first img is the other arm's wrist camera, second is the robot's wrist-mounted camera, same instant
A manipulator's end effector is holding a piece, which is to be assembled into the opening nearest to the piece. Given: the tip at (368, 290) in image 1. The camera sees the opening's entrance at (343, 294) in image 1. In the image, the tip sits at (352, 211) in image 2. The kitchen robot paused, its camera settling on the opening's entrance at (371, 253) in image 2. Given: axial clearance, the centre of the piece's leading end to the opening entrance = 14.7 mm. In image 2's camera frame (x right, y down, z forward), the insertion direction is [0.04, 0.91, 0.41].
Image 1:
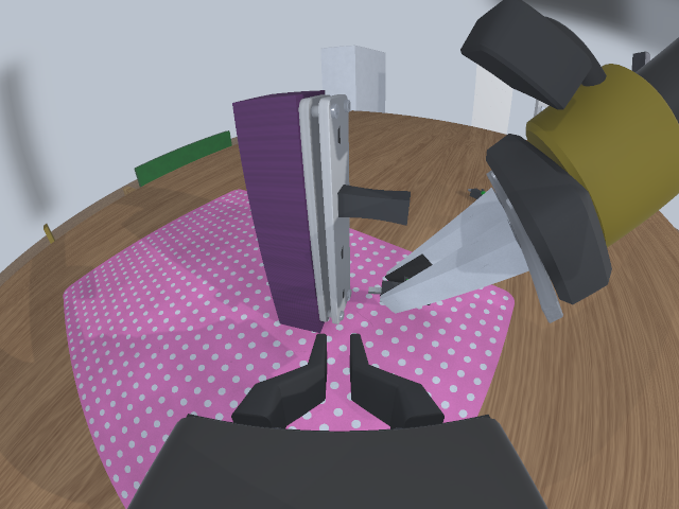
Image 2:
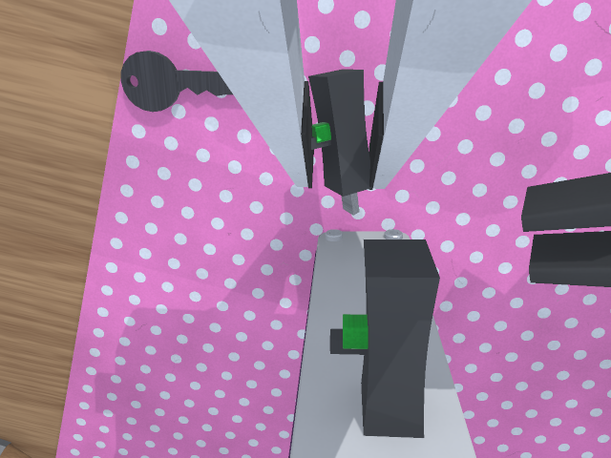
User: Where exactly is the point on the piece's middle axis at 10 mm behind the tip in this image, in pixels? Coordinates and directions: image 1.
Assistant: (384, 291)
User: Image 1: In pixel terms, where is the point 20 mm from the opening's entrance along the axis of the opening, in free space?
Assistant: (375, 299)
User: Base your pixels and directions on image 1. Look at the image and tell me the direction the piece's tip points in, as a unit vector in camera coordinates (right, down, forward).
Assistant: [-0.99, -0.07, 0.13]
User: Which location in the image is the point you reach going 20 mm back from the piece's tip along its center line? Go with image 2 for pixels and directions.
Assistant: (344, 147)
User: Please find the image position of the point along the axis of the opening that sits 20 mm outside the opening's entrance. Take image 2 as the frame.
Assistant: (373, 194)
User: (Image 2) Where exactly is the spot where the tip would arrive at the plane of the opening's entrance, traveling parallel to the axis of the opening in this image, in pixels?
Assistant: (351, 253)
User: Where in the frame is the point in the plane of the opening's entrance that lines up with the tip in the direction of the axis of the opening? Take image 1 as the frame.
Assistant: (345, 286)
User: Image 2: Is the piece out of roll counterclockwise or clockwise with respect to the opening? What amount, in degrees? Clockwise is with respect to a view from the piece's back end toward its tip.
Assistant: 27° counterclockwise
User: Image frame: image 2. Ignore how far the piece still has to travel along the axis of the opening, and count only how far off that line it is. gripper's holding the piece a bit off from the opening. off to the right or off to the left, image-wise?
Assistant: to the left
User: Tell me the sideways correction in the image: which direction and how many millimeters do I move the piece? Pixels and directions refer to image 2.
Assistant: Right, 6 mm
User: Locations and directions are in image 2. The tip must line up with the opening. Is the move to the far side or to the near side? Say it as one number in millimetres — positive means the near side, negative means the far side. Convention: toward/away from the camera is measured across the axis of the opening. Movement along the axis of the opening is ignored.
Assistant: -1
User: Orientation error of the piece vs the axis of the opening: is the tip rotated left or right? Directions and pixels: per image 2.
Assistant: Right
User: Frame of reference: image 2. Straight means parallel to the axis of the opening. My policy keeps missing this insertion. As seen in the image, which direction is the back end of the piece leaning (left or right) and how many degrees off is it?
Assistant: Left, 7 degrees
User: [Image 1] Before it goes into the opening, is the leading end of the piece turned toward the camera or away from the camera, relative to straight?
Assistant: toward
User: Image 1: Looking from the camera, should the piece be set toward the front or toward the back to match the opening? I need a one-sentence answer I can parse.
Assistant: It should be set toward the front.
